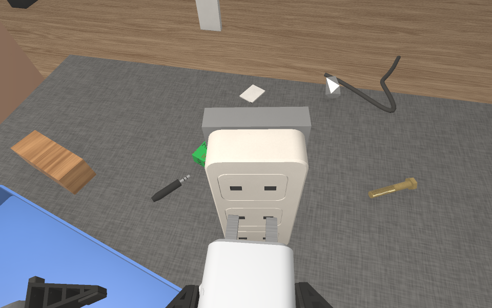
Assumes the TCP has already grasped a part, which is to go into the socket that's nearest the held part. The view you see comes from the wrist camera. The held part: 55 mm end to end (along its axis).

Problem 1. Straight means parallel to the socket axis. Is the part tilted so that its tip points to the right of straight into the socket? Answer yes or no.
yes

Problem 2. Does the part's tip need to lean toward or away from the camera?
It needs to lean toward the camera.

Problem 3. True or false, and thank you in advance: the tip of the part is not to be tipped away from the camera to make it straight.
True

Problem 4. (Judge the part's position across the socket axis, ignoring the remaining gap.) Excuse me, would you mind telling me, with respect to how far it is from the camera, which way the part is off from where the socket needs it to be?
Too near the camera

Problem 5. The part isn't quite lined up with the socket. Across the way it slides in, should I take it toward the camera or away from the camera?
away
